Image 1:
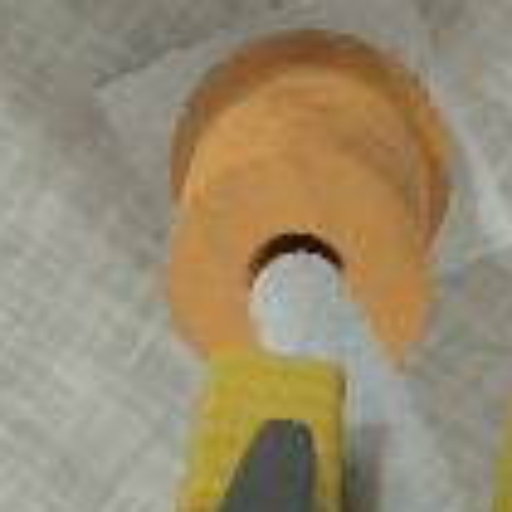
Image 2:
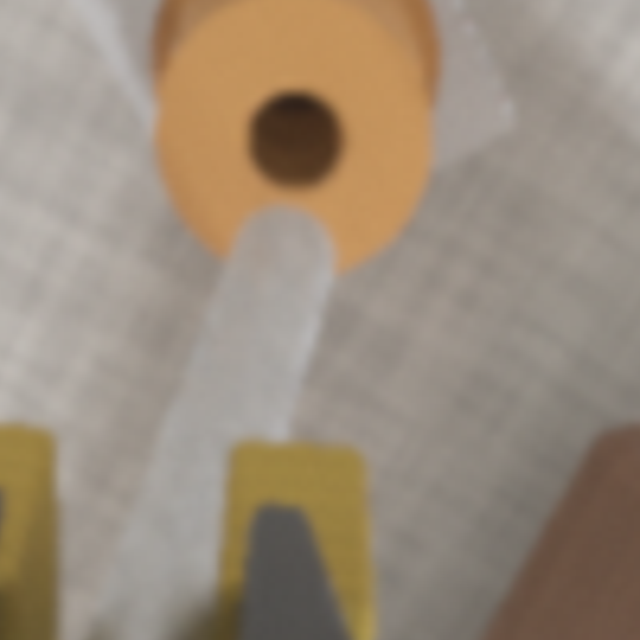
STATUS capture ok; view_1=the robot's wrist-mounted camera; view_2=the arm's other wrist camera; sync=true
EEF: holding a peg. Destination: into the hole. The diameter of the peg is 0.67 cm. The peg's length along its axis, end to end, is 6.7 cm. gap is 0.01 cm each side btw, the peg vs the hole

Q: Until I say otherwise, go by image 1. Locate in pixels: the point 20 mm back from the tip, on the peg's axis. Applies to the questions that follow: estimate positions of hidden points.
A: (337, 383)

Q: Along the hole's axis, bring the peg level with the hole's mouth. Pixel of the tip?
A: (308, 231)

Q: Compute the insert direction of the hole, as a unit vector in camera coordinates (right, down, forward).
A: [0.00, -0.44, 0.90]

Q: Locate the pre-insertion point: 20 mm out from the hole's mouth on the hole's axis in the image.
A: (283, 394)

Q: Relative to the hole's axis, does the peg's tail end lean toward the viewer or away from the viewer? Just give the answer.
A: toward

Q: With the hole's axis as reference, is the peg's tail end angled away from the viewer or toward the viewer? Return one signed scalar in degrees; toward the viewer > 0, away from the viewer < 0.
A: 10

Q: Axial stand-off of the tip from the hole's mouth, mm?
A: 13 mm

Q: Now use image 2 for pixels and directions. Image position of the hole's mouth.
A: (294, 141)

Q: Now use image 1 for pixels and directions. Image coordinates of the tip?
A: (299, 300)

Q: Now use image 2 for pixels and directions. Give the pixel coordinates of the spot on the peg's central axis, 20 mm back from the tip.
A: (232, 414)

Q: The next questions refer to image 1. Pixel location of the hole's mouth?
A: (297, 279)

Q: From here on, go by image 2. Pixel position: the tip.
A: (284, 254)

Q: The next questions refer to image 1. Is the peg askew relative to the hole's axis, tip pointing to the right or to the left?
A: left

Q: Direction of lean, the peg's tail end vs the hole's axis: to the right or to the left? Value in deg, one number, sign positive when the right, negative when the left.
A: 8

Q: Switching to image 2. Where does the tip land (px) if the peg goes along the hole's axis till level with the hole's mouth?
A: (287, 196)

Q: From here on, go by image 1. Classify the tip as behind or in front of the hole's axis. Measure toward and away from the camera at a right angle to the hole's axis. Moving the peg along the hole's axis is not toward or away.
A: in front

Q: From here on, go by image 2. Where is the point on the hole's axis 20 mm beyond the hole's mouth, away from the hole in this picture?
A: (291, 226)
